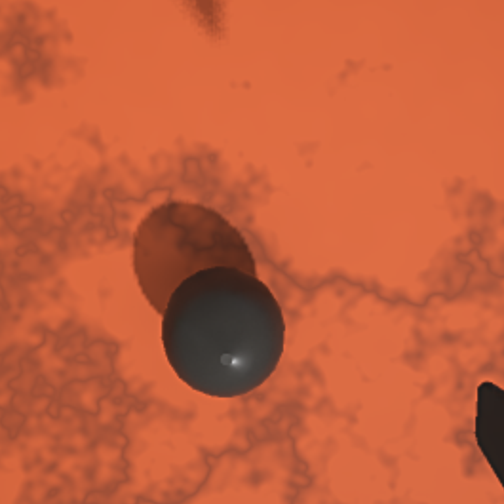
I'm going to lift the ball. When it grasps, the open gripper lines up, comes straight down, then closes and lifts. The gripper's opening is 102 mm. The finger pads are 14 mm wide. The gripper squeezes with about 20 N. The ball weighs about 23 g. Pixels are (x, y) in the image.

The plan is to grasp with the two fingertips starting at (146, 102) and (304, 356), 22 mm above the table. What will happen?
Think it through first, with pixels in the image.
Way in: clear.
The fingers overlap it by 16 mm from their tips.
They only catch its edge, so the first finger pushes it aside.
Answer: A finger catches its edge, and pushes it aside.
